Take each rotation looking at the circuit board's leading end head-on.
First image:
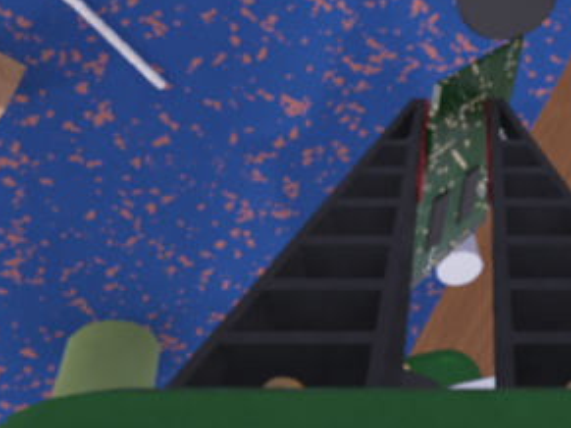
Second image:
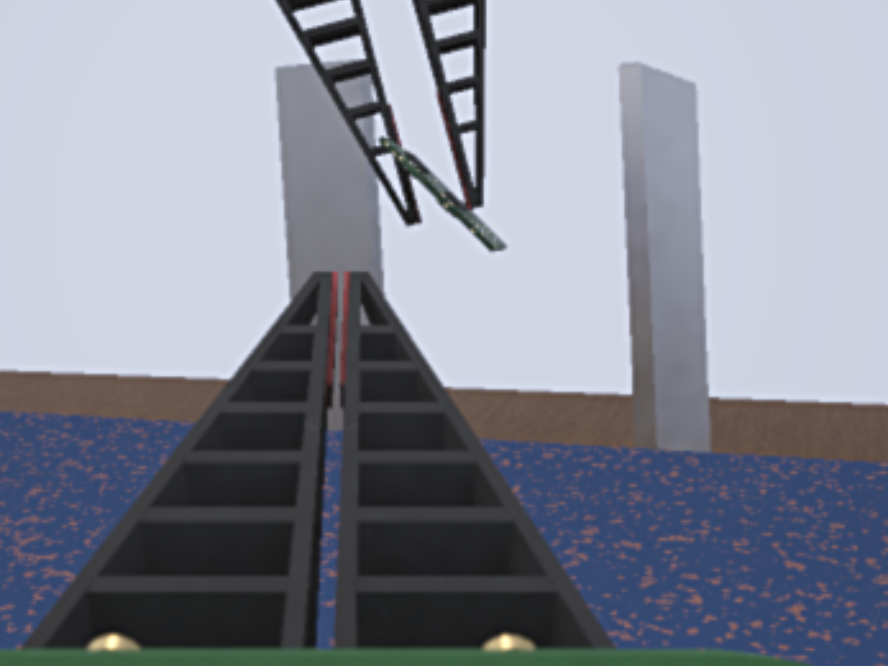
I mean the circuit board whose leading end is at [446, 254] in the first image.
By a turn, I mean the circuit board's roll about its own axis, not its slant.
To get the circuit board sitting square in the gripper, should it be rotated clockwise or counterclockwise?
Clockwise
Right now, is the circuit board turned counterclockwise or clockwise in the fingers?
Counterclockwise
